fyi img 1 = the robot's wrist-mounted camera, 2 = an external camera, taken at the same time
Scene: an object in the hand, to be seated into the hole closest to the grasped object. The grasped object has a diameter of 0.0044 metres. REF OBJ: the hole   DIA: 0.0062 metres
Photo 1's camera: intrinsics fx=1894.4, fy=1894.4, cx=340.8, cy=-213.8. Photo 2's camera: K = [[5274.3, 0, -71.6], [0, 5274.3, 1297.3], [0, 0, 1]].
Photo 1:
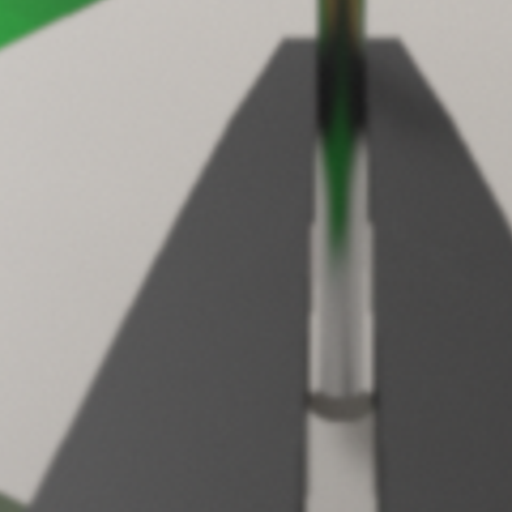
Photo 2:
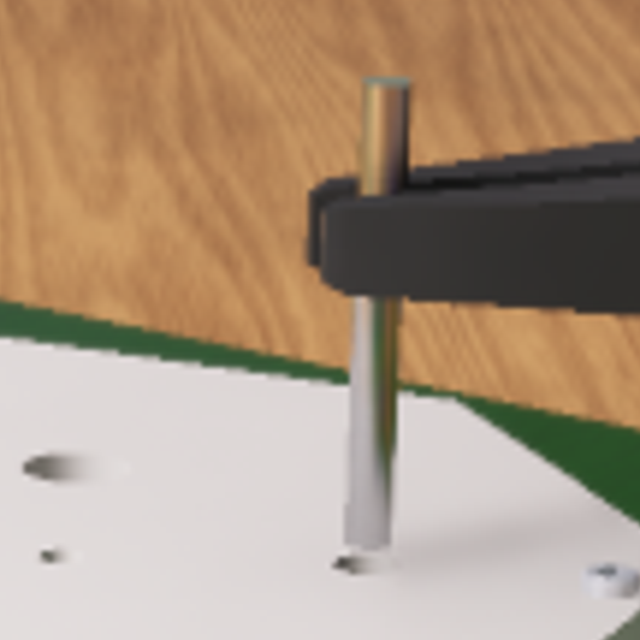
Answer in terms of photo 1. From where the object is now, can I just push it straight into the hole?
Yes. It's lined up and straight, so guide it straight in.
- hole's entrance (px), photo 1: [341, 403]
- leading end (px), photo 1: [341, 383]
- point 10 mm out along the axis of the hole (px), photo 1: [341, 306]
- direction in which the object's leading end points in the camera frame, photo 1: [0.00, 0.96, 0.28]
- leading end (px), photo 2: [367, 542]
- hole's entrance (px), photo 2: [366, 564]
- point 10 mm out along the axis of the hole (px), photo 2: [371, 459]
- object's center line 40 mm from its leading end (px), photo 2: [386, 108]
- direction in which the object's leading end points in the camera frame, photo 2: [0.00, 0.90, 0.43]
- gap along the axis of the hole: 2 mm
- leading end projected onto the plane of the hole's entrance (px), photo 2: [366, 564]
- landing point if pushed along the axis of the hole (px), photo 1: [341, 403]
